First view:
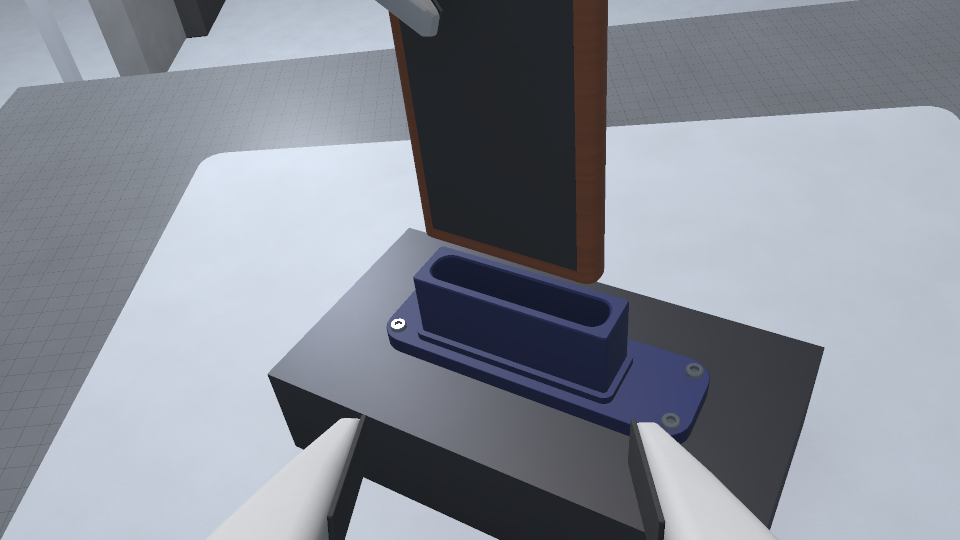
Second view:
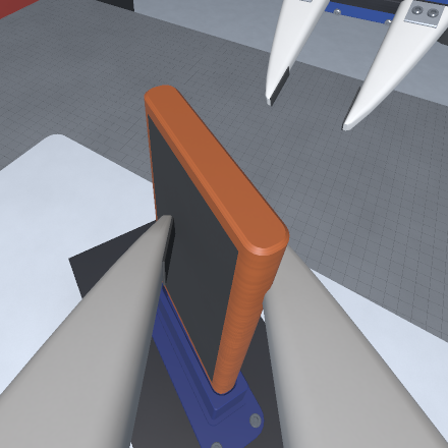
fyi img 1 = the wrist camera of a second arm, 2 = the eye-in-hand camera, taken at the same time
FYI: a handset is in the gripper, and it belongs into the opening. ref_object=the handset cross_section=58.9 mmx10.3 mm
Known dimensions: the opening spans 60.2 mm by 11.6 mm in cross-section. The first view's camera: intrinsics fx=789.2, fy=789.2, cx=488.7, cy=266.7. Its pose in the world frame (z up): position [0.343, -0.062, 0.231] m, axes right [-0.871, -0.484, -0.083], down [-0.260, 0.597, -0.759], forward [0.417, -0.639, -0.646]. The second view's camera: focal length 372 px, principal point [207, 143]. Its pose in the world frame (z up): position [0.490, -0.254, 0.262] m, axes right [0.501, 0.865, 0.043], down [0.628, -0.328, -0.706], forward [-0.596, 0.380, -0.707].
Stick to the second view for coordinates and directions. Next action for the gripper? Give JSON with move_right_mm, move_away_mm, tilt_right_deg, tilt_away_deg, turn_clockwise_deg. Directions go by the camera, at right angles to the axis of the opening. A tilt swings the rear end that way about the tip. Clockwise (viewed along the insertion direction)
{"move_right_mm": 0.6, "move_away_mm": 3.0, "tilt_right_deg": 0, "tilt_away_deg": 0, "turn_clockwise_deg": -1}
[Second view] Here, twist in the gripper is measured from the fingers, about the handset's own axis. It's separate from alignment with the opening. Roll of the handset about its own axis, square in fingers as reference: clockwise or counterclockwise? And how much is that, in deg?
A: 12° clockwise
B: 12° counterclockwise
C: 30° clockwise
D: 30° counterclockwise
D
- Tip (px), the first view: [511, 251]
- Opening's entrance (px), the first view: [517, 288]
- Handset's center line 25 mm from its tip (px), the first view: [505, 183]
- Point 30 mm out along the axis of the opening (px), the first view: [510, 210]
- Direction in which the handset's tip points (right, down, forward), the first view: [0.08, 0.76, 0.65]
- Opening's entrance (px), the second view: [196, 328]
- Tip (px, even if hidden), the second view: [195, 325]
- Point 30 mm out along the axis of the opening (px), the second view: [197, 304]
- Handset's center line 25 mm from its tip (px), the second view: [196, 304]
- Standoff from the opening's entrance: 12.5 mm
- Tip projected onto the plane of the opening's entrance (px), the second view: [194, 335]
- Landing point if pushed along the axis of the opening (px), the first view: [514, 282]
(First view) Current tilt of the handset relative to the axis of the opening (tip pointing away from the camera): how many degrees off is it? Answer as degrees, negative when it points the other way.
0
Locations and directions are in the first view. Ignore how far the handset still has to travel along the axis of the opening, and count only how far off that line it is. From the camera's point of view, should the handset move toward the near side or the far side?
Toward the near side.
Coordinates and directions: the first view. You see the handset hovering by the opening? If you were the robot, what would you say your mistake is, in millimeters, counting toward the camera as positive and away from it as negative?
-2.9 mm
